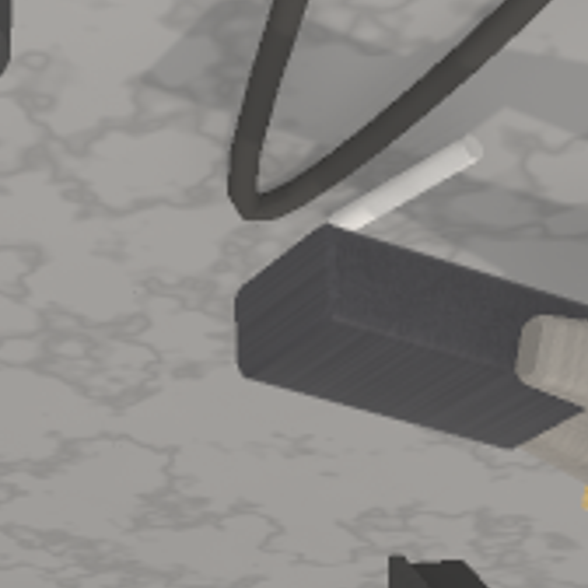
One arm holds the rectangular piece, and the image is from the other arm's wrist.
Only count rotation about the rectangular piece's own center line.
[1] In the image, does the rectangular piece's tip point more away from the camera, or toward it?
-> Toward
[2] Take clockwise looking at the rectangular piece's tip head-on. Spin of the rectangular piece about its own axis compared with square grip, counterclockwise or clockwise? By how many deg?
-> 24° counterclockwise
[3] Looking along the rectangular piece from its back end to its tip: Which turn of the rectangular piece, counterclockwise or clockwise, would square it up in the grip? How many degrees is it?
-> 24° counterclockwise
